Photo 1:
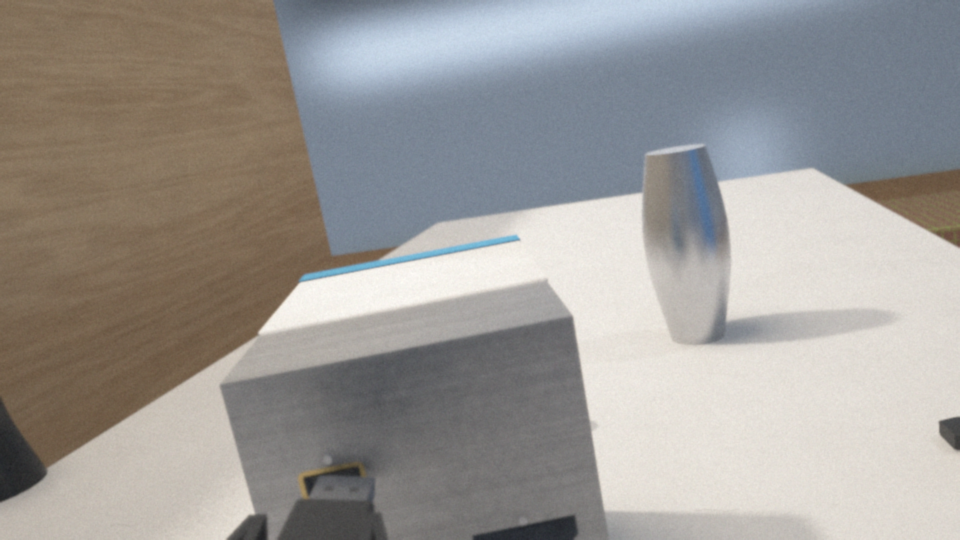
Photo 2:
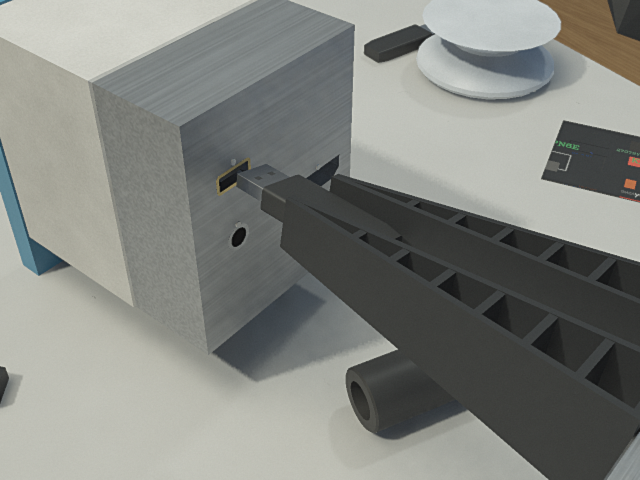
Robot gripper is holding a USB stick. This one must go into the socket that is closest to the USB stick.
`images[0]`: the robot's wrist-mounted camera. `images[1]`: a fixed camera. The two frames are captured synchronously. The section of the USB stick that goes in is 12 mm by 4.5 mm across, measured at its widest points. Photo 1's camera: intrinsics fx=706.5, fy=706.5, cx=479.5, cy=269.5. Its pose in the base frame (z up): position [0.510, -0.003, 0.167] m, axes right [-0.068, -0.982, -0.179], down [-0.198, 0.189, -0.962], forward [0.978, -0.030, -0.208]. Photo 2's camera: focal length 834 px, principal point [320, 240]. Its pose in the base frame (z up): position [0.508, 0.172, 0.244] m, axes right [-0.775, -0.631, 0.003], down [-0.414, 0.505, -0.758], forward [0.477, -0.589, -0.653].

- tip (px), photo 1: [347, 485]
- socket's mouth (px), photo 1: [333, 481]
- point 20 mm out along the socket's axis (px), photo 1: [319, 532]
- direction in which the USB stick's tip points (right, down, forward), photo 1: [0.01, -0.20, 0.98]
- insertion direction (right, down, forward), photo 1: [-0.07, -0.20, 0.98]
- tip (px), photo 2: [251, 174]
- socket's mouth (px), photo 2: [233, 176]
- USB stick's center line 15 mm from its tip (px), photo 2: [286, 195]
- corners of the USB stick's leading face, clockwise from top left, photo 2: [236, 173], [266, 163], [264, 176], [235, 186]
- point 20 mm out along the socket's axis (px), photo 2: [284, 202]
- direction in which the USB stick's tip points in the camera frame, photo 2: [-0.73, -0.44, 0.53]
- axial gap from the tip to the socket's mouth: 3.7 mm
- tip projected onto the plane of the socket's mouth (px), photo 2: [242, 170]
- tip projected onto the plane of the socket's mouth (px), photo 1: [349, 477]
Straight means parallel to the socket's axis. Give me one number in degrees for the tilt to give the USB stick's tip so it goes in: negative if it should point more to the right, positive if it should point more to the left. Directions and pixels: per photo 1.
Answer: +4°
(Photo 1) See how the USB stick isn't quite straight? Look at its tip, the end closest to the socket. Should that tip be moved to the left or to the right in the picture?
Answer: Left
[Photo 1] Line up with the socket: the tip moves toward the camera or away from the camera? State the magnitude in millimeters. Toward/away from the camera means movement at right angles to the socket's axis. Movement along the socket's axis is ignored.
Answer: away, 1.8 mm
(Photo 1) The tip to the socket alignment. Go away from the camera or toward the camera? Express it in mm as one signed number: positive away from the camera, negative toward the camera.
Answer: 1.8
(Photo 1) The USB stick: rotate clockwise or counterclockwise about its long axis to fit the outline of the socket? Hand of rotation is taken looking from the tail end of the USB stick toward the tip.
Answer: counterclockwise
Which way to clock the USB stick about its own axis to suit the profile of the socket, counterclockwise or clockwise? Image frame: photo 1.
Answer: counterclockwise
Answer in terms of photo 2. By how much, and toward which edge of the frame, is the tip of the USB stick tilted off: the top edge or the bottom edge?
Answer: 2° toward the top edge
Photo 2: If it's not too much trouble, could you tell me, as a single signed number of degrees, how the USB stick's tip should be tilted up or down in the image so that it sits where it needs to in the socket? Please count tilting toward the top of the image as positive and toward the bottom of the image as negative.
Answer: -2°
